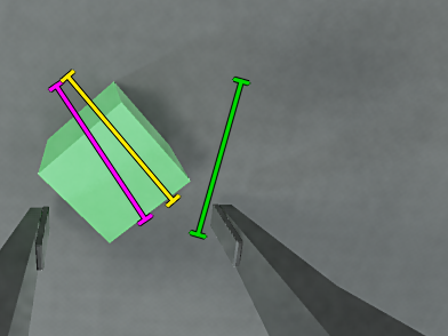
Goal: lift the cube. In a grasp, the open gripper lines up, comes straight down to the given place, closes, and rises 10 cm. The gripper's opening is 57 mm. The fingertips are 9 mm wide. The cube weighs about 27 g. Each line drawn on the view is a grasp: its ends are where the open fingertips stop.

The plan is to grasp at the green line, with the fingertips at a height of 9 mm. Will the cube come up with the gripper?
No.
